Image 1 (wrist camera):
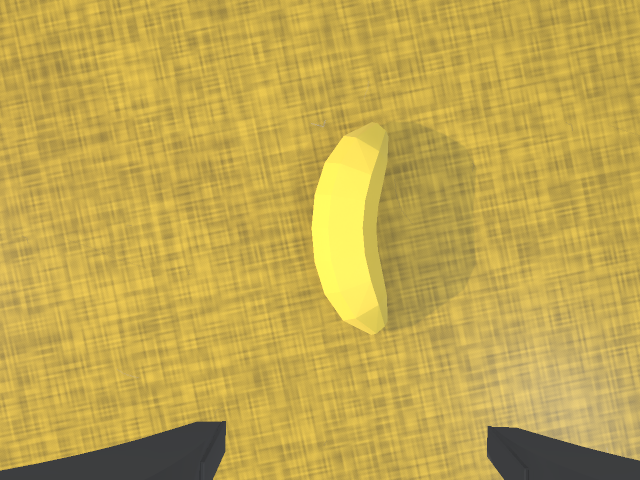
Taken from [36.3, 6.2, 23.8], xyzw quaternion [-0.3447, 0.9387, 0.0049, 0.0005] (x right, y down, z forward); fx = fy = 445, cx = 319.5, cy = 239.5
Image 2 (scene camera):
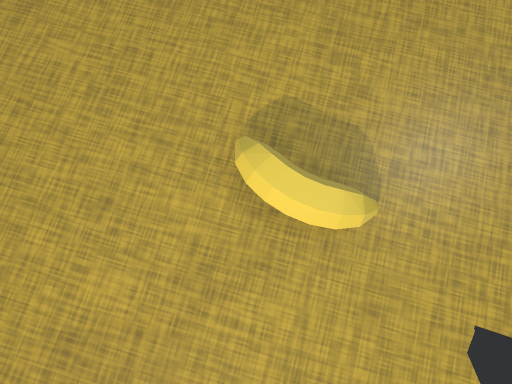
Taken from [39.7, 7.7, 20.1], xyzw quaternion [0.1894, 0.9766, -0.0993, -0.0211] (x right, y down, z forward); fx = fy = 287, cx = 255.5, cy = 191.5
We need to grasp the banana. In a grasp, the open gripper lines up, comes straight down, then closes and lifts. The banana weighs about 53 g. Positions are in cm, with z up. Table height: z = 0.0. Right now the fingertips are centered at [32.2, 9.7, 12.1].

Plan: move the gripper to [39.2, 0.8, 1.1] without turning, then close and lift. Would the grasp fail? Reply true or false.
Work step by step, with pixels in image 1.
Open fingertips: [279, 118] and [415, 120]
Their height above the table: 1.1 cm
Way in: clear.
The fingers overlap it by 0.1 cm from their tips.
They only catch its edge, so the first finger pushes it aside.
Answer: true

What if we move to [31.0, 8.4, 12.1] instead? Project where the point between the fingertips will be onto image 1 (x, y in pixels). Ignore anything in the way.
[421, 429]

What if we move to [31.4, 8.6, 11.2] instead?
[400, 413]

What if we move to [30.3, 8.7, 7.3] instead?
[401, 390]

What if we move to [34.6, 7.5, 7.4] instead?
[336, 292]
